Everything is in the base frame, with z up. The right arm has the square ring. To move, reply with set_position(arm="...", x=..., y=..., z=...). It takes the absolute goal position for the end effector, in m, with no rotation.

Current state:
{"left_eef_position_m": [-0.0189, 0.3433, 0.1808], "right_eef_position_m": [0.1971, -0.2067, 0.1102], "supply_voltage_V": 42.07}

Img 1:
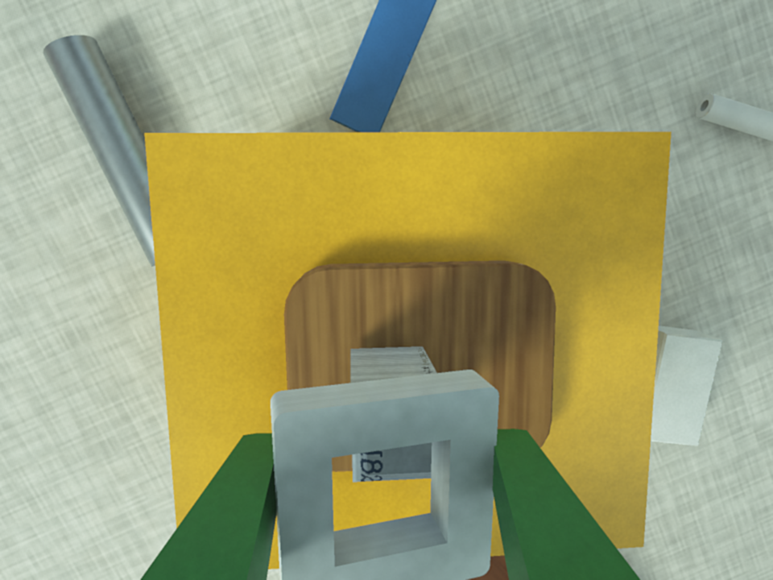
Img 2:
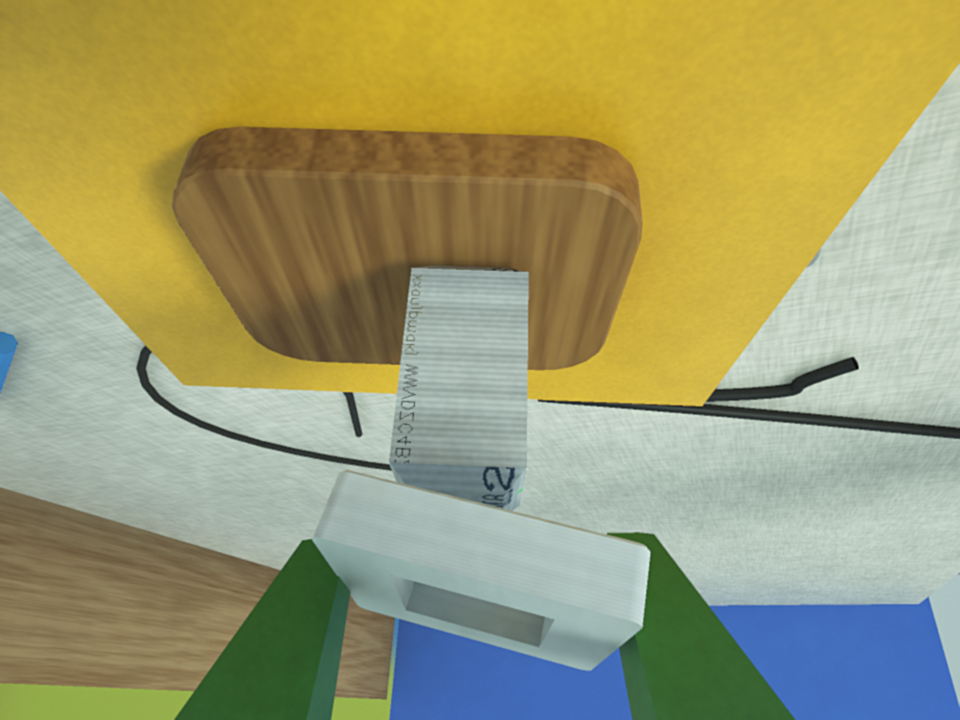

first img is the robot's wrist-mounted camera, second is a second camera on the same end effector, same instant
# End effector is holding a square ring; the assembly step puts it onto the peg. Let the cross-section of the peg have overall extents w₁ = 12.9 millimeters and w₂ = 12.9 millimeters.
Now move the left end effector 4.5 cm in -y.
set_position(arm="left", x=-0.0189, y=0.2983, z=0.1808)
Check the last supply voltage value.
42.07 V
